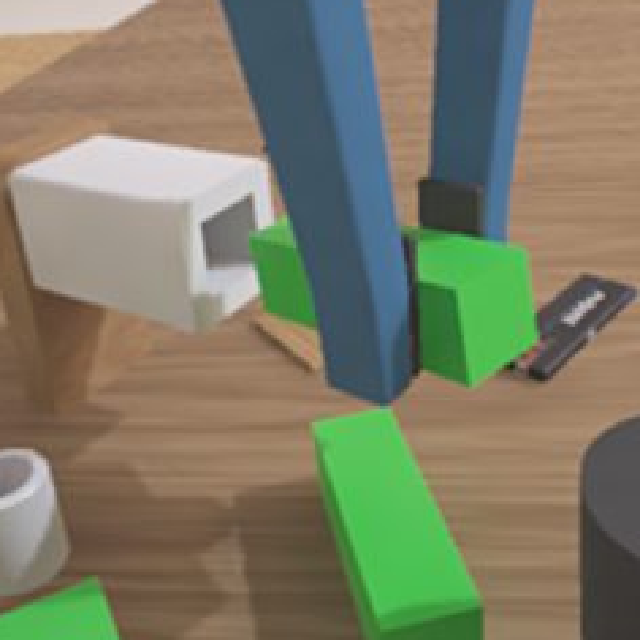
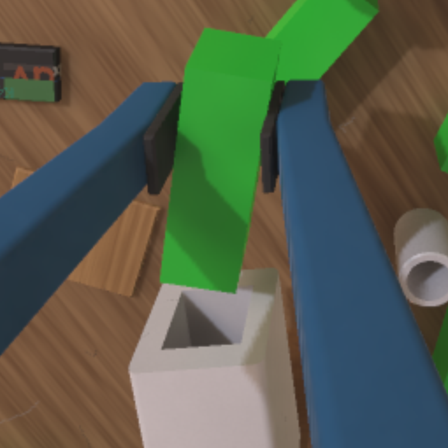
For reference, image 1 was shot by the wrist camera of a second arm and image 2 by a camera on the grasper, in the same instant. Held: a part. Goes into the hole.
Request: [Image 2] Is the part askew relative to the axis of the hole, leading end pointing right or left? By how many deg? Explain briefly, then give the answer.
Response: Leading end at [206, 258]
30 mm back along its center line: [223, 140]
If it were straight, that would be at [185, 127]
The difference has a component of 34.7 px right
At about 5.25 px/mm, that's 34.7 / 5.25 = 6.6 mm
Its tail end leans asin(6.6 / 30) = 13° that way, so its leading end points left
Answer: Left, 13°
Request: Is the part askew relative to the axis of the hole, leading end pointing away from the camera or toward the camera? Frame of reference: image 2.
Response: Away
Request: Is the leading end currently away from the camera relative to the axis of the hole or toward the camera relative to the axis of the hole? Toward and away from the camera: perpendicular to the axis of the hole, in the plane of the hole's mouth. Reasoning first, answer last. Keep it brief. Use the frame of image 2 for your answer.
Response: Image 2: leading end at [206, 258], hole at [209, 315]
Image 1: leading end at [288, 259], hole at [232, 245]
Let g be the gap along the axis, d the offset away from image 2's camera, and s the offset to the right in image 2
s ≈ 1.2 mm
In image 2 it looks 10.6 mm out along the axis: 0.77 g + 0.63 d = 10.6
In image 1 it looks 0.3 mm across the axis (down is positive): 0.64 d + 0.77 s = 0.3
Solving: g = 14.6 mm, d = -1.0 mm
Answer: Toward
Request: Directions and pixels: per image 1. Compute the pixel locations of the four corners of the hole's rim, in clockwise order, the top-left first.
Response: [199, 223], [253, 191], [262, 265], [211, 300]
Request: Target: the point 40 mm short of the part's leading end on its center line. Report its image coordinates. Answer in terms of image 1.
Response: [448, 303]
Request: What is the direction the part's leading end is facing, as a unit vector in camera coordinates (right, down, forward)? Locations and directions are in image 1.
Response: [-0.65, -0.14, 0.75]
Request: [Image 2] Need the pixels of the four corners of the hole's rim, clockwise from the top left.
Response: [182, 290], [253, 285], [241, 343], [160, 349]
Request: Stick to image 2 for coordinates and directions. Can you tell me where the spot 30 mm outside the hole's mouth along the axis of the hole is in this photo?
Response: [189, 191]
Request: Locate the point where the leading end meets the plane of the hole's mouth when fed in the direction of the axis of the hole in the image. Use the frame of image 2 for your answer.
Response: [215, 317]
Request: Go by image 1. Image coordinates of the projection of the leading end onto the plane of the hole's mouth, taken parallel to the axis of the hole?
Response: [227, 245]
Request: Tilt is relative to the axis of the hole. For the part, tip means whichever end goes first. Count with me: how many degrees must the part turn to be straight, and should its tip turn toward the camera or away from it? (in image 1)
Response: 18 degrees, toward the camera.
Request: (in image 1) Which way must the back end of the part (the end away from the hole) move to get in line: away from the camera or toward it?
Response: Away from the camera
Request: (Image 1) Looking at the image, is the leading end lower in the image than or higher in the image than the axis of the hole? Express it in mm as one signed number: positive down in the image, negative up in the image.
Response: 0.3
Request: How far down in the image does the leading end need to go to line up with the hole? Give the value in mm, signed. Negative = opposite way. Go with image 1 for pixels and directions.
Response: -0.3
